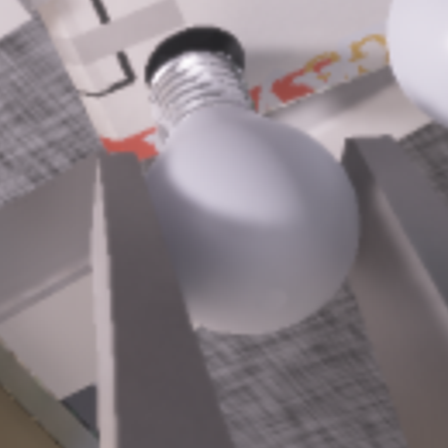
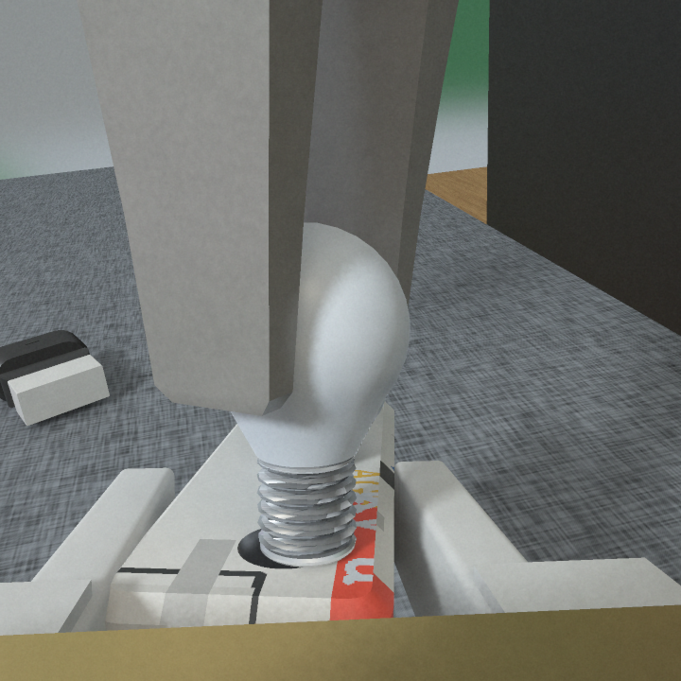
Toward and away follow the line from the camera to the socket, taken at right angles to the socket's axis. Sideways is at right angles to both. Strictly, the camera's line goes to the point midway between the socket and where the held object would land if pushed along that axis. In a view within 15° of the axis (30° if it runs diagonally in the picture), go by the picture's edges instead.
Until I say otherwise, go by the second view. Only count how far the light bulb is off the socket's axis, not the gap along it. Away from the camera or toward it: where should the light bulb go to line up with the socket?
Away from it
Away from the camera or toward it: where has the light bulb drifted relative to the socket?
Toward it
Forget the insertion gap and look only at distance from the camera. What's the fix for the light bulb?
Move it away from the camera.
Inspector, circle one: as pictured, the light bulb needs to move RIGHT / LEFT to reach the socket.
Left
